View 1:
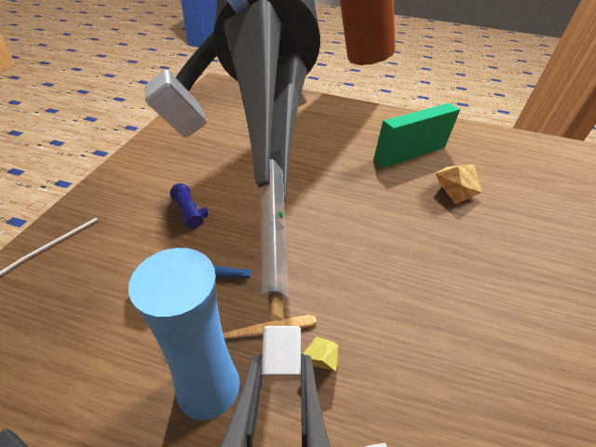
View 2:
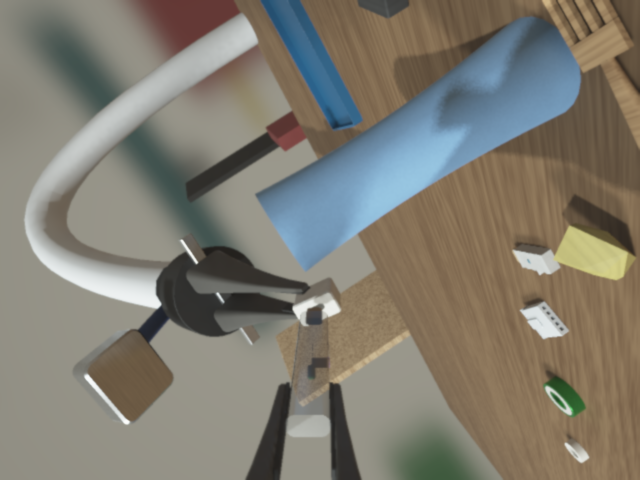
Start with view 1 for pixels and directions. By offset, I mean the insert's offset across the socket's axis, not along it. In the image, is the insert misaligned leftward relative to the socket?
Yes
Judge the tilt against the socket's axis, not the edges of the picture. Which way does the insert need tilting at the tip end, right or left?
Left
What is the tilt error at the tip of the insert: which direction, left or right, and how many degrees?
Right, 3°
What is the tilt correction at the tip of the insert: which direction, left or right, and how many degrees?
Left, 3°
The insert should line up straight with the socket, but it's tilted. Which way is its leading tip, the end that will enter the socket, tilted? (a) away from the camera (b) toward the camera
b
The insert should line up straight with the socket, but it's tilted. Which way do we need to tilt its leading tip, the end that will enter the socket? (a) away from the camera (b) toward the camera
a
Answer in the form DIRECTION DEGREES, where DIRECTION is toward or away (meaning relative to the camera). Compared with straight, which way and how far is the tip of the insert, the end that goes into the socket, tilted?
toward 4
